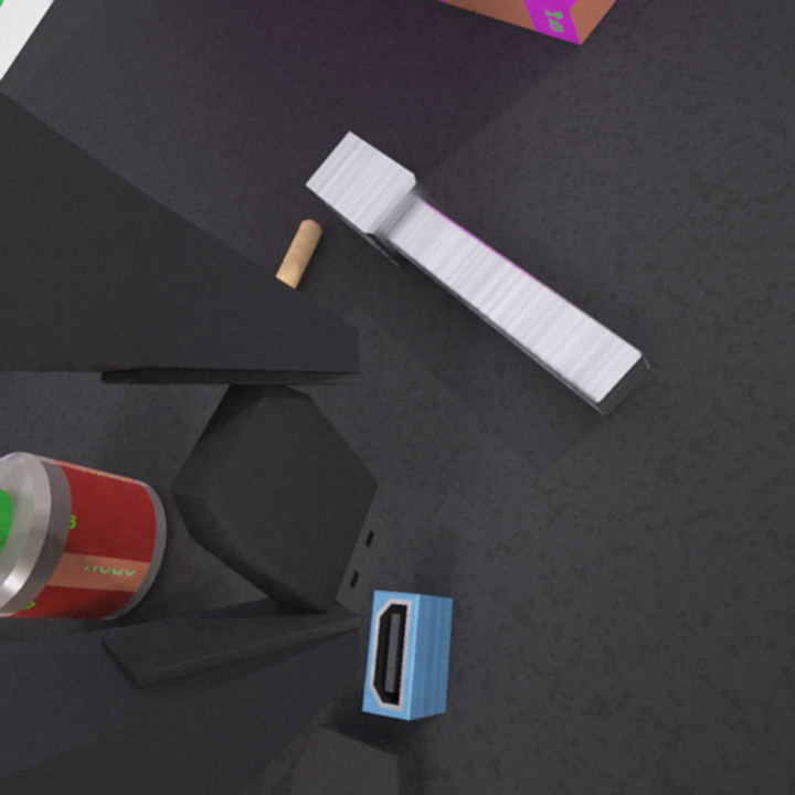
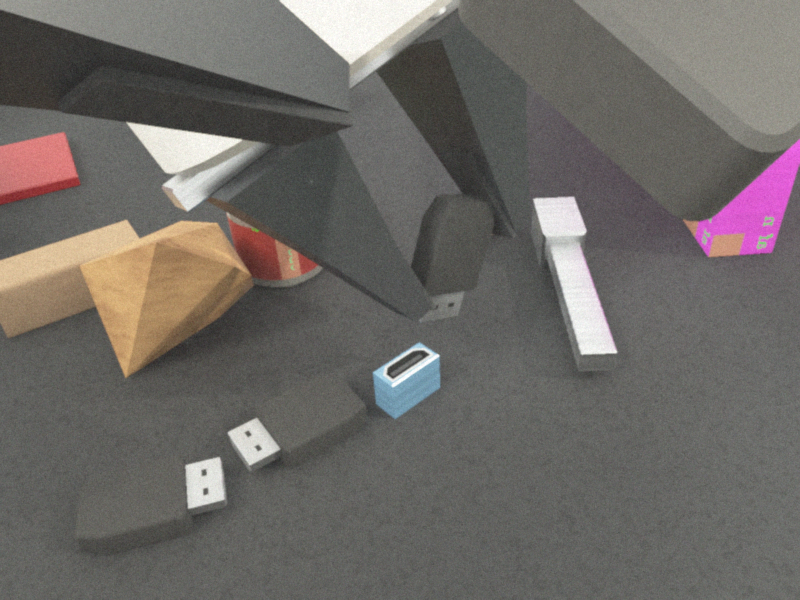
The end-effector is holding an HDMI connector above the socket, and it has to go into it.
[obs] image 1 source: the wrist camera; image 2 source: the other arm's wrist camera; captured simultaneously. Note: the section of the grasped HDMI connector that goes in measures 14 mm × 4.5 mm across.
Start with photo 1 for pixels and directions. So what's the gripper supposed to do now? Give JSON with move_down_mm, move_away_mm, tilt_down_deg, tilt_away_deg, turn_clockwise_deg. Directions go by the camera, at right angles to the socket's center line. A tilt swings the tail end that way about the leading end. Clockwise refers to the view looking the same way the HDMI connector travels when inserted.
{"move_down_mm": 11.4, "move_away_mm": 0.2, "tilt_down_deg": 20, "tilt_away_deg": 1, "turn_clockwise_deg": -4}
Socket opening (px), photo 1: (389, 652)
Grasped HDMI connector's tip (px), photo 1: (362, 569)
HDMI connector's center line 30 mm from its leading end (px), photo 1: (245, 457)
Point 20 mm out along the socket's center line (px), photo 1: (313, 654)
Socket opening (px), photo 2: (406, 362)
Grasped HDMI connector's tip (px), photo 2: (434, 316)
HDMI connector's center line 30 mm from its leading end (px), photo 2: (460, 215)
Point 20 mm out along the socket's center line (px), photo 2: (402, 306)
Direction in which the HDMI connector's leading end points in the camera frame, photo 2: [-0.21, 0.89, 0.41]
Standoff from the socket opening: 1.01 cm
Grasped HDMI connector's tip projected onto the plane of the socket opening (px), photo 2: (435, 343)
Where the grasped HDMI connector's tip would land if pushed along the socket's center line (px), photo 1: (396, 575)
